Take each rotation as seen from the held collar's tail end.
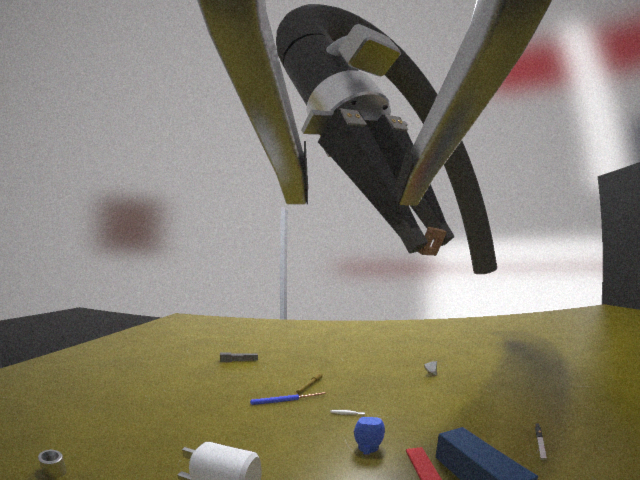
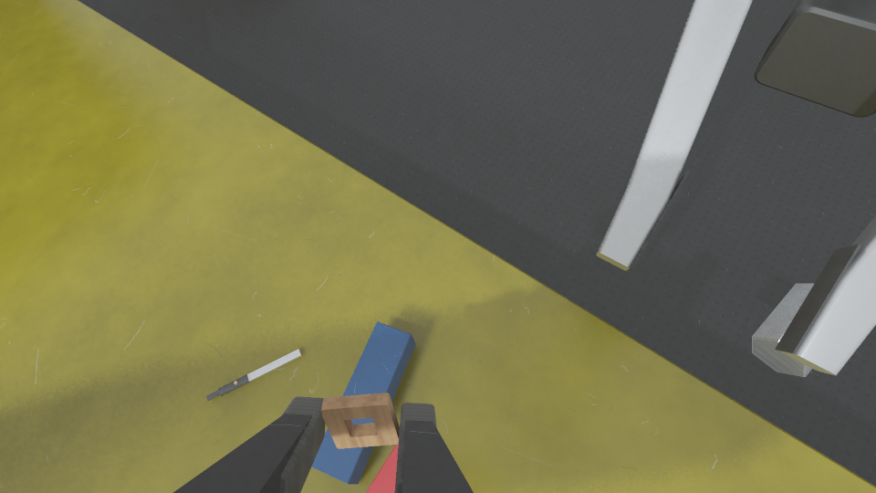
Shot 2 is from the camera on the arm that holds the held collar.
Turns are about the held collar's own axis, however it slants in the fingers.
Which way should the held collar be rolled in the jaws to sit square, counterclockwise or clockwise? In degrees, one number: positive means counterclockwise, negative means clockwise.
-13
